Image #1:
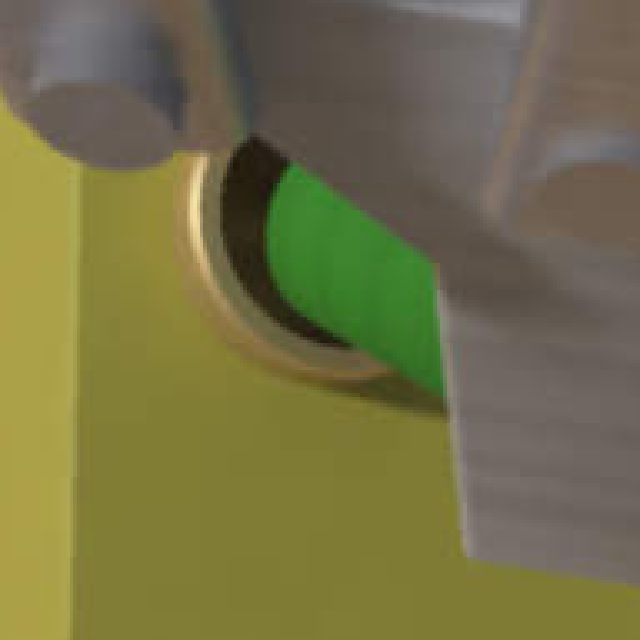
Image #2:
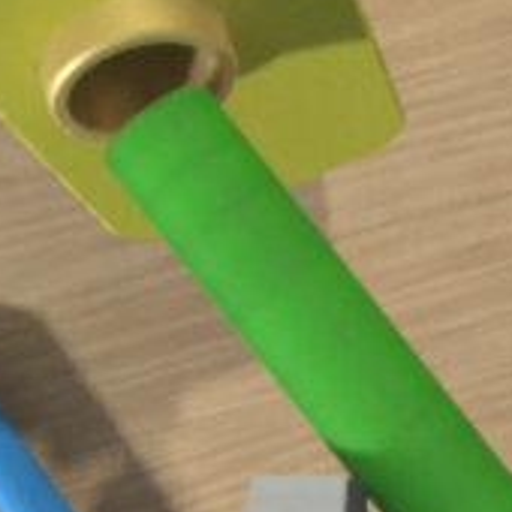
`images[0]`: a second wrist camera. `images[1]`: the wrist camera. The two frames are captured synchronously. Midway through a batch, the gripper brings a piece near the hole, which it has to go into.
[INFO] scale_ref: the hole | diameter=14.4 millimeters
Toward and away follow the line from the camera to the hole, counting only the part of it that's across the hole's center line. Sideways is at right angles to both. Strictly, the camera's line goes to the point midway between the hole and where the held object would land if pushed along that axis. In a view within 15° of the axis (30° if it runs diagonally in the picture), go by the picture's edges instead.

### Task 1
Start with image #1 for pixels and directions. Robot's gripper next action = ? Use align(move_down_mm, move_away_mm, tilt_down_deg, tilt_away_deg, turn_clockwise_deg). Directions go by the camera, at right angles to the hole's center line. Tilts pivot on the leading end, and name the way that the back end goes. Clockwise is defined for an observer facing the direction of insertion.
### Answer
align(-0.2, 0.7, -29, -2, 0)
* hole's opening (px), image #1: (347, 217)
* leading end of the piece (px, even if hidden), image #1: (352, 219)
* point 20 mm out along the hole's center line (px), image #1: (468, 148)
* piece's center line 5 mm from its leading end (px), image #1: (402, 245)
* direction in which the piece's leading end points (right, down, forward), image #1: [-0.53, -0.40, 0.75]
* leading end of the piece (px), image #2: (150, 119)
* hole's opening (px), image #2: (146, 91)
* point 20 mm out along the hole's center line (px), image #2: (203, 279)
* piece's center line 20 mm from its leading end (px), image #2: (286, 291)
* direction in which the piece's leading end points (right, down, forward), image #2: [-0.62, -0.78, 0.01]
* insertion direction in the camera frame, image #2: [-0.34, -0.84, 0.43]
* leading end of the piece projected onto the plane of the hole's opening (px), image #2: (143, 96)
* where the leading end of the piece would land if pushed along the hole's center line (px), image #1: (339, 227)
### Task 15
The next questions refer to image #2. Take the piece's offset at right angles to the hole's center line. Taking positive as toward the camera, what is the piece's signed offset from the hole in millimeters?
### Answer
-0.7 mm
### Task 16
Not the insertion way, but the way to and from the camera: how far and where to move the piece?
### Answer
0.7 mm closer to the camera
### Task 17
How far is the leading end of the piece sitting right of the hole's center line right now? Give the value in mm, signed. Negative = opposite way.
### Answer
-0.4
